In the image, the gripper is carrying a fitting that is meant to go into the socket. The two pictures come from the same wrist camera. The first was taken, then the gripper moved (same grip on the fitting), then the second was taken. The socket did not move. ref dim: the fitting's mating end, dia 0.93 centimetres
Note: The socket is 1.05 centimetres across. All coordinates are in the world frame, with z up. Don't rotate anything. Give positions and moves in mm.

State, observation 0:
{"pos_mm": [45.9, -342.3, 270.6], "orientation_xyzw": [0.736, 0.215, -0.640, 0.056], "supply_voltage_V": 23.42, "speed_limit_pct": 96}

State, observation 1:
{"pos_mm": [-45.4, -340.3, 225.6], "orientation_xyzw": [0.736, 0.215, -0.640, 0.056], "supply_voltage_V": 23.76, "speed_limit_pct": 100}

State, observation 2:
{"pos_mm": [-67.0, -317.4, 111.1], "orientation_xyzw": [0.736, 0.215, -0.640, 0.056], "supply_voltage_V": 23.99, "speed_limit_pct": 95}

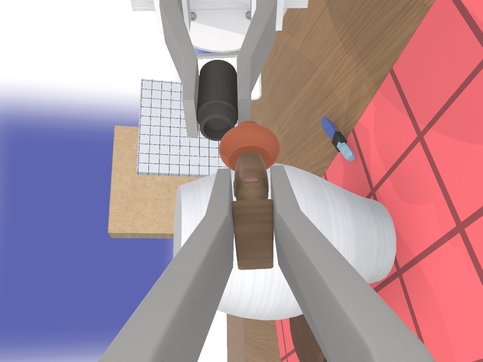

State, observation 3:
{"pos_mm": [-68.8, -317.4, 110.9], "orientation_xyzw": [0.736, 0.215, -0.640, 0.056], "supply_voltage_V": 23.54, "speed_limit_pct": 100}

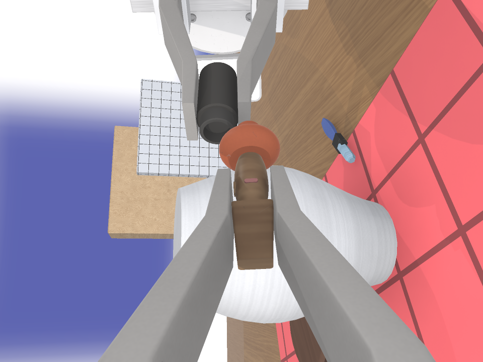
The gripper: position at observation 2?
[-67.0, -317.4, 111.1]
